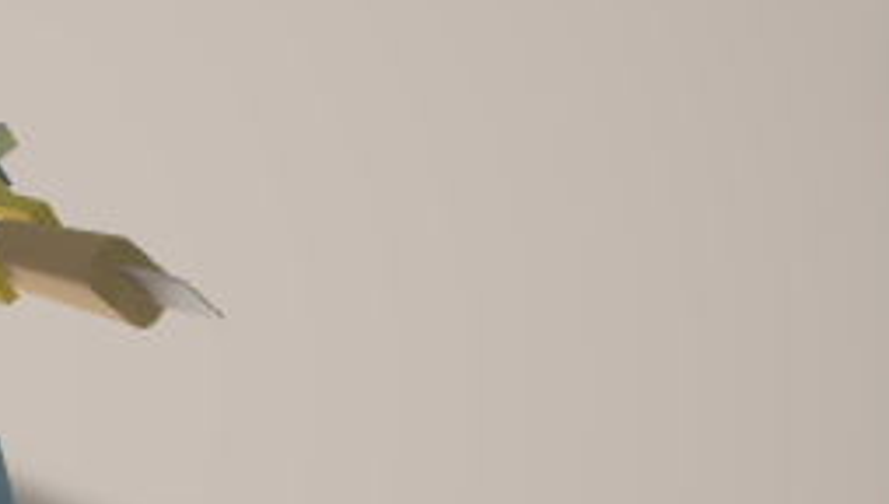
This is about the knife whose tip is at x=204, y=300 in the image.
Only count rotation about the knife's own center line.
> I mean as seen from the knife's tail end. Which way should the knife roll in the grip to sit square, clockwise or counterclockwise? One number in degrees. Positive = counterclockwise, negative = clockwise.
15
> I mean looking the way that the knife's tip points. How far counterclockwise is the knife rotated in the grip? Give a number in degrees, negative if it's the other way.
-15
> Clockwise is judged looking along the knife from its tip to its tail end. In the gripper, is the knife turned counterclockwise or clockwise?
counterclockwise
